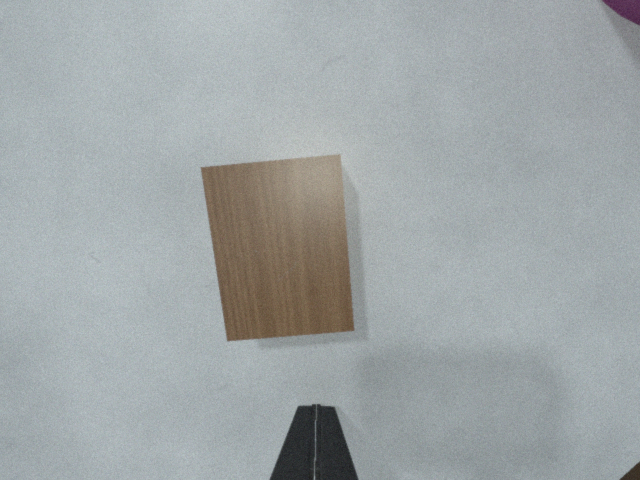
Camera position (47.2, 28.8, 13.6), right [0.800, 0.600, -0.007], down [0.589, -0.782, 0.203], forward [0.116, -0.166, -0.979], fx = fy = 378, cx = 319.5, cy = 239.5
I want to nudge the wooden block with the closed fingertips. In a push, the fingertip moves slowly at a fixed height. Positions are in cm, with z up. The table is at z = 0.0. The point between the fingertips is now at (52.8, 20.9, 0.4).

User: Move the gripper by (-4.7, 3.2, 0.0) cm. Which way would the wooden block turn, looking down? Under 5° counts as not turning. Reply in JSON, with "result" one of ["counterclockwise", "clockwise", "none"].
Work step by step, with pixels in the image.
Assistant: The push goes from (316, 413) to (264, 283).
In the image, it goes mostly up.
The center of mass is at (284, 244). Projected to the push's height, it's at (286, 240).
The push's line passes left of the center of mass.
Pushing up, left of the center of mass, turns it clockwise.
Answer: {"result": "clockwise"}

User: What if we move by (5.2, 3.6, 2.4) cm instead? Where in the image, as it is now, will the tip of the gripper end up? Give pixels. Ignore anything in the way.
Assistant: (507, 469)

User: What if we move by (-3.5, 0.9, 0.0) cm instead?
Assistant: (254, 347)

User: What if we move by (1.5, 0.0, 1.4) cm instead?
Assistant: (348, 462)
